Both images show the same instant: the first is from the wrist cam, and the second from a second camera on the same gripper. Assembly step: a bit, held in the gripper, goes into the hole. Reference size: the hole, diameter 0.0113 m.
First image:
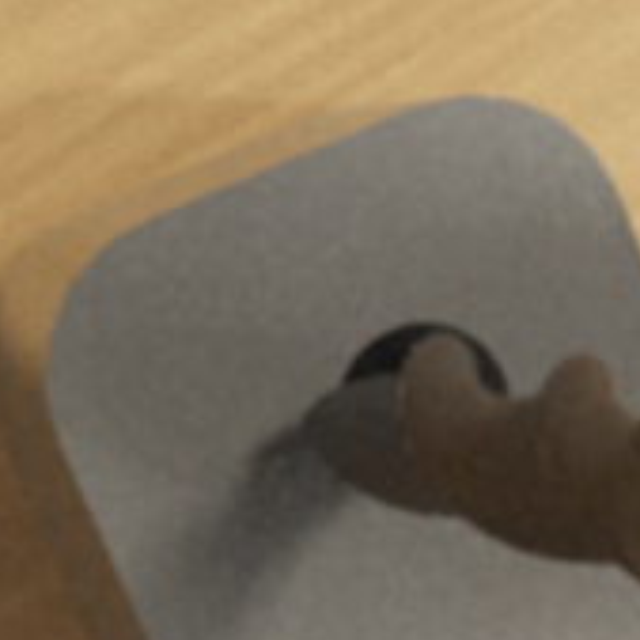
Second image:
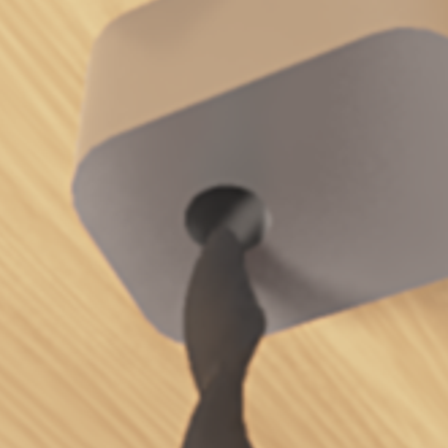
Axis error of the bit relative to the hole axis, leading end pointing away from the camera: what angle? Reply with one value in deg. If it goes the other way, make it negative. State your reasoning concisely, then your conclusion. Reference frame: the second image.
Leading end at (226, 257)
30 mm back along its center line: (223, 427)
If it were straight, that would be at (223, 424)
The difference has a component of 2.8 px away from the camera
At about 5.78 px/mm, that's 2.8 / 5.78 = 0.5 mm
Its tail end leans asin(0.5 / 30) = 1° that way, so its leading end points toward the camera
Answer: -1
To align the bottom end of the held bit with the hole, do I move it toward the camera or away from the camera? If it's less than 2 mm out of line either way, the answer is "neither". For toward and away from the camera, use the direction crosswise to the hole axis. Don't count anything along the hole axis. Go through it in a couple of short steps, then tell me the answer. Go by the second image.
The second image: leading end at (226, 257), hole at (227, 220)
The first image: leading end at (386, 413), hole at (424, 410)
Let g be the gap along the axis, d the offset away from the second image's camera, and s the offset to the right in the second image
s ≈ 0.0 mm
In the second image it looks 4.7 mm out along the axis: 0.62 g + 0.79 d = 4.7
In the first image it looks -2.2 mm out along the axis: 0.27 g - 0.95 d + 0.18 s = -2.2
Solving: g = 3.4 mm, d = 3.3 mm
Answer: toward
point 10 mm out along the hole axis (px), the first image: (469, 420)
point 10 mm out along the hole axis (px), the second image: (226, 270)
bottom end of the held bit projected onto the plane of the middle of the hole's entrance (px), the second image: (226, 240)
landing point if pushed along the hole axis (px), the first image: (372, 410)
